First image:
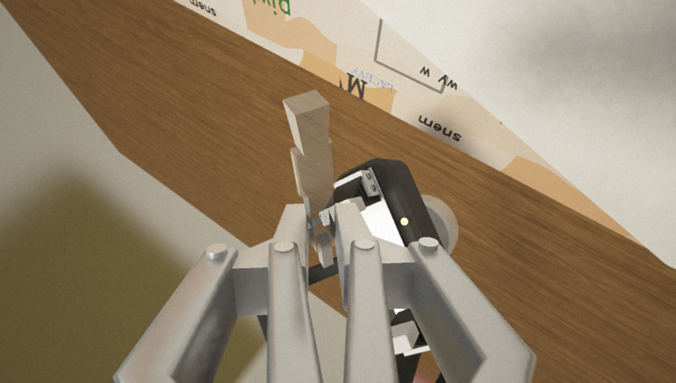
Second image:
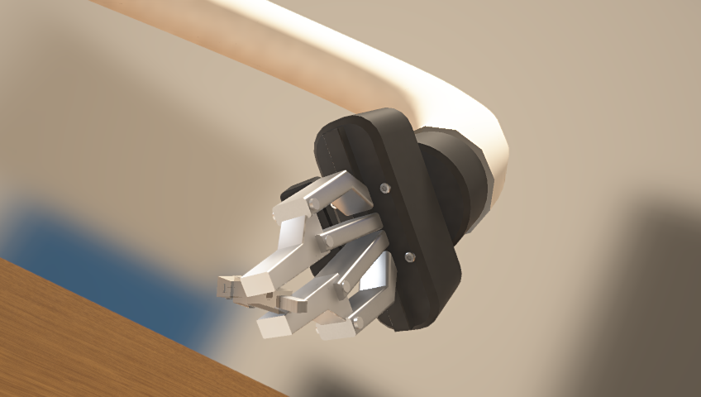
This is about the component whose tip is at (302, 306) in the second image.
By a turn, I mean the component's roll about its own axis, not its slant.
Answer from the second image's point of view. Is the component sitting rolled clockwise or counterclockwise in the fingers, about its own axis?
Clockwise

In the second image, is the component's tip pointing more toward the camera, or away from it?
Toward
